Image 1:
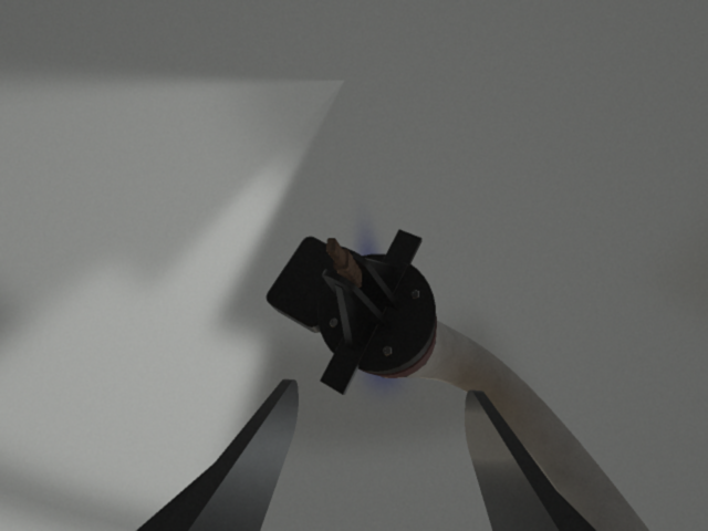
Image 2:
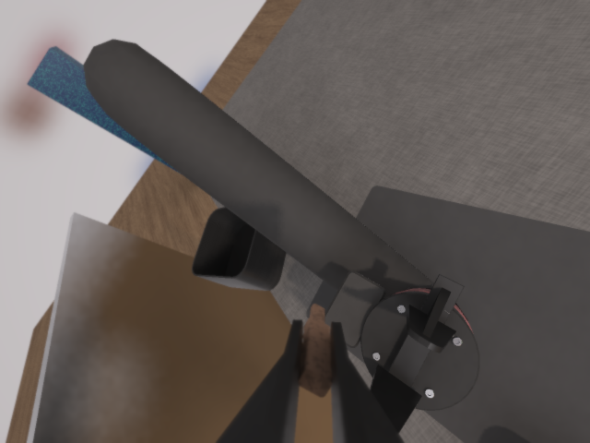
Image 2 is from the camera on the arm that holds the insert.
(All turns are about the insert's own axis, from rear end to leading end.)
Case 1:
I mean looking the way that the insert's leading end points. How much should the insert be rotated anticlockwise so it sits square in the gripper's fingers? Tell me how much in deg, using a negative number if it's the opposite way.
27
